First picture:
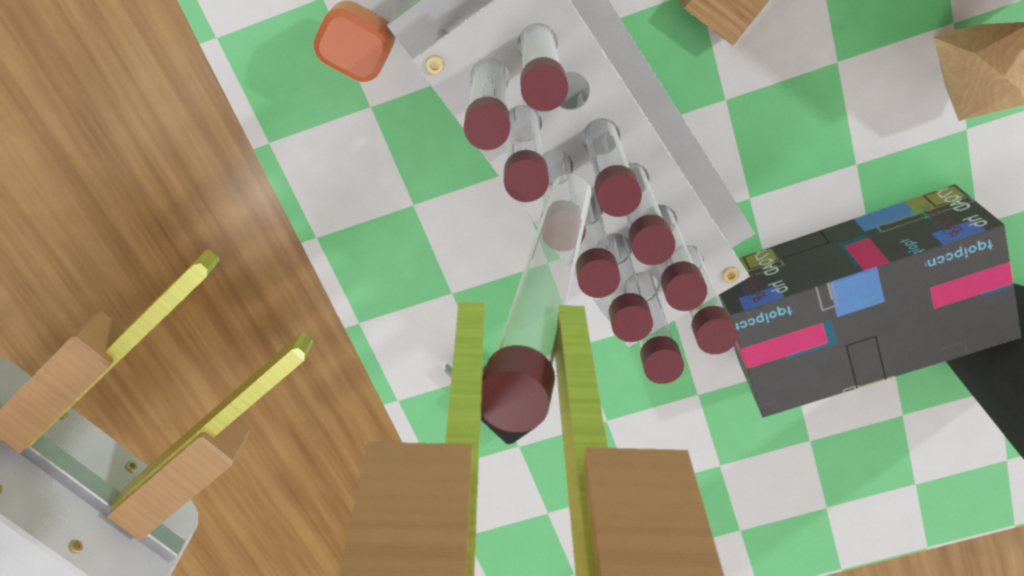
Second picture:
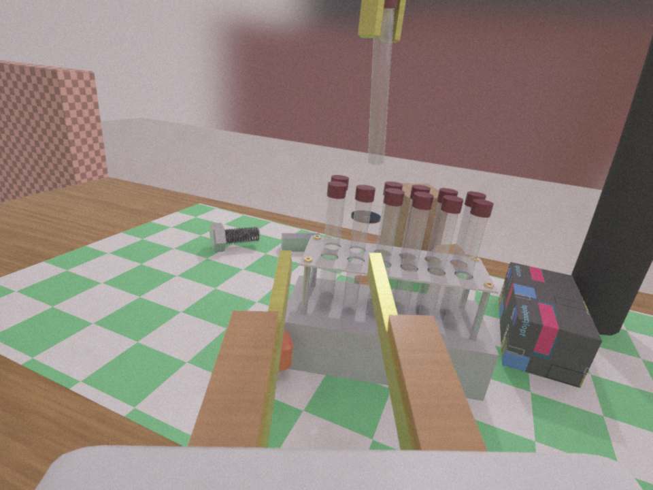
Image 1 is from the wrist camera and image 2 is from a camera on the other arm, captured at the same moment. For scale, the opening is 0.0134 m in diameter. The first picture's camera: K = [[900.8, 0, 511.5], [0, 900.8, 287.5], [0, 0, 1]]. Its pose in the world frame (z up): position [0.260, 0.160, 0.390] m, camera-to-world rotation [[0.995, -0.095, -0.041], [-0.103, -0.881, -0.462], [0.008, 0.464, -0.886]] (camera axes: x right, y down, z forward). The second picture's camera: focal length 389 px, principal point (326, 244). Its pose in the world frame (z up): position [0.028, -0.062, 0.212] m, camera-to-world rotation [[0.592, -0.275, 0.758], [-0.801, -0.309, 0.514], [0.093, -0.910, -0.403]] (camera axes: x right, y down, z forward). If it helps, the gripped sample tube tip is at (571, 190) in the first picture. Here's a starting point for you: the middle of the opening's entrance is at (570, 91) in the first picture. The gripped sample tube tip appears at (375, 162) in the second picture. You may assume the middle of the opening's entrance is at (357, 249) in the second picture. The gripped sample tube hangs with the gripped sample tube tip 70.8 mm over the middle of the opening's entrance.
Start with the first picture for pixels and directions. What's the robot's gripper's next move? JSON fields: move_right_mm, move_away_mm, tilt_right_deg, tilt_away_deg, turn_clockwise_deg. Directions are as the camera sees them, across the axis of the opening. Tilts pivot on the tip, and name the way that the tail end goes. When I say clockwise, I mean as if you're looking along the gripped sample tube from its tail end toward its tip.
{"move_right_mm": 5.8, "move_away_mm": -7.1, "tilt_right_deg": 10, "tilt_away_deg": 1, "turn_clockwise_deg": 0}
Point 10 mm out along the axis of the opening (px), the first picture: (572, 99)
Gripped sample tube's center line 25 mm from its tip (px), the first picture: (561, 228)
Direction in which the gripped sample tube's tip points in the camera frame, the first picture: [0.16, -0.47, 0.87]
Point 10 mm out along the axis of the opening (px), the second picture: (359, 237)
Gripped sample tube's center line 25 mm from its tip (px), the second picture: (377, 126)
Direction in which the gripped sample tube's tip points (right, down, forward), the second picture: [0.01, 0.85, 0.53]
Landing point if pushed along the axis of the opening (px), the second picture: (362, 254)
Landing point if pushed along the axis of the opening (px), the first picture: (557, 115)
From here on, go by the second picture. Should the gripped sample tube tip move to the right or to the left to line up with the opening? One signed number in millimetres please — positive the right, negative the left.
-4.5
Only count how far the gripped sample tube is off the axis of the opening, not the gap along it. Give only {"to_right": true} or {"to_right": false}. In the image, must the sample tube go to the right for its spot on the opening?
{"to_right": false}
